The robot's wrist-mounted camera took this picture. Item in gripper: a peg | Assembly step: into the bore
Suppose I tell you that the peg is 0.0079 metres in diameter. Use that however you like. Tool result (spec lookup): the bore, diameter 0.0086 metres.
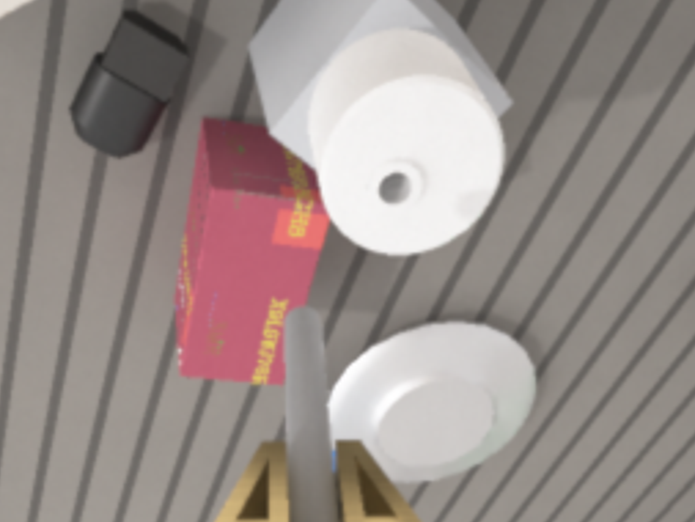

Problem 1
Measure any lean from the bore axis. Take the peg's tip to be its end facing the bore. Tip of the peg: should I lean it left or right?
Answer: Left.
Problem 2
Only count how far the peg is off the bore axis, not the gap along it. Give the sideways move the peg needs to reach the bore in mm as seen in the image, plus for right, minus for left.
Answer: +27.3 mm
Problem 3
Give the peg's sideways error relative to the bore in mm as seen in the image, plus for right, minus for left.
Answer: -27.3 mm
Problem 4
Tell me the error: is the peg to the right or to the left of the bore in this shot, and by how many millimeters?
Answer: To the left, 27.3 millimeters
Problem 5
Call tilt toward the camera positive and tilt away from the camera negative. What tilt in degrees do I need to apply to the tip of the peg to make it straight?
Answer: +4°
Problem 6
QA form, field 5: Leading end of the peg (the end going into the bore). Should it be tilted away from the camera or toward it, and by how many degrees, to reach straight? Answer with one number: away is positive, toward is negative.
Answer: -4°
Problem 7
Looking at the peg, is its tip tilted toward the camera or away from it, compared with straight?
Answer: away
